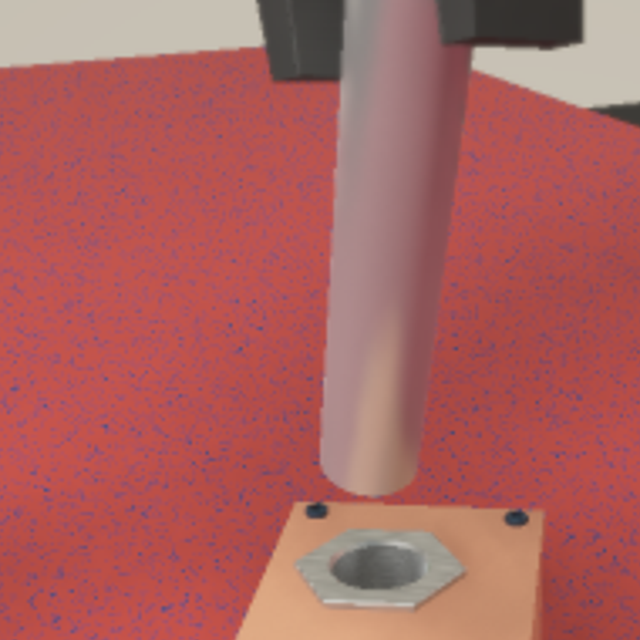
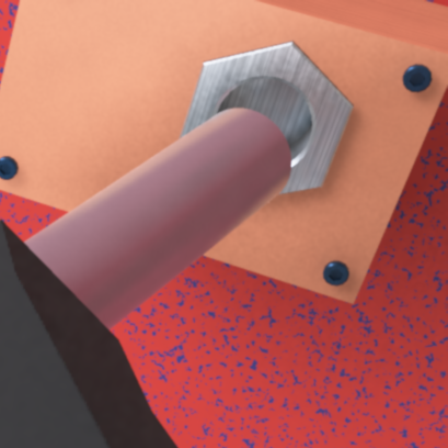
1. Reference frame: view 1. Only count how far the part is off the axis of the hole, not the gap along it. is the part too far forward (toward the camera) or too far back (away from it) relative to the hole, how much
too far forward, 1.3 mm
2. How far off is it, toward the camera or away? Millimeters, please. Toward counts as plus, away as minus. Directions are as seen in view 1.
+1.3 mm
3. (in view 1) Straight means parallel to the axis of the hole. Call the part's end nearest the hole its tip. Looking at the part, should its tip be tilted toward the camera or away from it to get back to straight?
toward
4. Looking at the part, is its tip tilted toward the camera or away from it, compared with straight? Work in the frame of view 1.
away
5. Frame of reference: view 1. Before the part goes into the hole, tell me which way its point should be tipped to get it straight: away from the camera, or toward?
Toward
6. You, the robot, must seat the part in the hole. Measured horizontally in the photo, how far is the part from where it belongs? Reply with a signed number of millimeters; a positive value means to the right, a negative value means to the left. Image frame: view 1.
-1.1 mm
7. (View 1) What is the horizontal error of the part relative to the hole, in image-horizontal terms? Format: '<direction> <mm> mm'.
left 1.1 mm
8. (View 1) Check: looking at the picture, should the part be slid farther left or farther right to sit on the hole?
Farther right
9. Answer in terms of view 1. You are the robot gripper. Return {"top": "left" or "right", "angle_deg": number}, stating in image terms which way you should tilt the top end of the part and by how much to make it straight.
{"top": "left", "angle_deg": 6}
